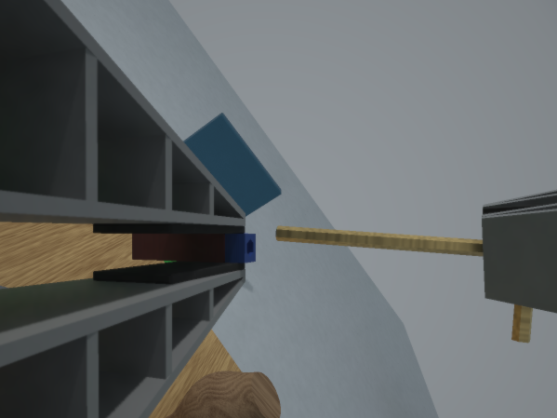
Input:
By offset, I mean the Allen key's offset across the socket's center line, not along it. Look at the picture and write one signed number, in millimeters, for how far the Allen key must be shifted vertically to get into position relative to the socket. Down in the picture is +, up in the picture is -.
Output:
+4 mm
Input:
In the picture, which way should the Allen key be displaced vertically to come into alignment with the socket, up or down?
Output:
Down
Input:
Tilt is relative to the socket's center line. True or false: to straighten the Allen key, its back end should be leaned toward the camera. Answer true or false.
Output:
true
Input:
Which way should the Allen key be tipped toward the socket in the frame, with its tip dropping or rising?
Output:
dropping
